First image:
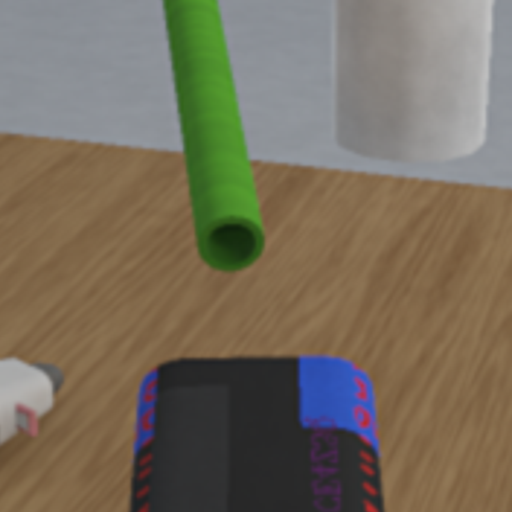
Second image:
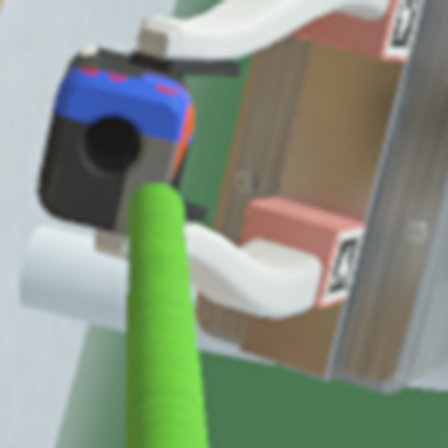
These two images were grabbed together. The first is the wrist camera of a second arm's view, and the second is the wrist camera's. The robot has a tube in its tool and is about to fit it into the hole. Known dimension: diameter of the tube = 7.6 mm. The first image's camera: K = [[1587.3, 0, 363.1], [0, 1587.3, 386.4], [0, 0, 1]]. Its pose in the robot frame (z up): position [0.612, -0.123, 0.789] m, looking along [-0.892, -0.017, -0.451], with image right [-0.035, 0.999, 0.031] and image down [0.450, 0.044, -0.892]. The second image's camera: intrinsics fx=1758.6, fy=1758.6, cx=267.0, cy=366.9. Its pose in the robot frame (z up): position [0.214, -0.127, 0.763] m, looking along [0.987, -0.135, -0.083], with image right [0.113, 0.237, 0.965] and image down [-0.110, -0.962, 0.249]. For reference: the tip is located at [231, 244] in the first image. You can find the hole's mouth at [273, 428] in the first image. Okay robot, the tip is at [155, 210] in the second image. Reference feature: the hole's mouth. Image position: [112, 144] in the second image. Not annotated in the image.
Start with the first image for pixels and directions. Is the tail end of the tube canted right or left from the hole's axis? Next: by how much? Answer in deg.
left, 6°
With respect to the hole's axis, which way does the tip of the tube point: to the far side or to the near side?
far side
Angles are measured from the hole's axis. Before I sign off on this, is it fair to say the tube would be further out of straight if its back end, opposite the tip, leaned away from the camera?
No
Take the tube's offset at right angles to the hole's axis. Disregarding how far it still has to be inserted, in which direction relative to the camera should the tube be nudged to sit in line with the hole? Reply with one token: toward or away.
away
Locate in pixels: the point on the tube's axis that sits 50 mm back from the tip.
[194, 28]
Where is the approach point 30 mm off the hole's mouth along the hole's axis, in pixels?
[269, 261]
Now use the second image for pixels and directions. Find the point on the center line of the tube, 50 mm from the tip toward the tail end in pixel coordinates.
[161, 337]
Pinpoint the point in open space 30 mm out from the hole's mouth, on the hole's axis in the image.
[108, 174]
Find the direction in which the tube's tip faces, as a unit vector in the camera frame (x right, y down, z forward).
[-0.07, -0.36, 0.93]
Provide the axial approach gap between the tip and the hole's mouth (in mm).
23.0 mm
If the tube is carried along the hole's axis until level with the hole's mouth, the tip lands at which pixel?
[154, 184]
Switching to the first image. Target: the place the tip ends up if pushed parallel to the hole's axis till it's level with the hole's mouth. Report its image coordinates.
[229, 373]
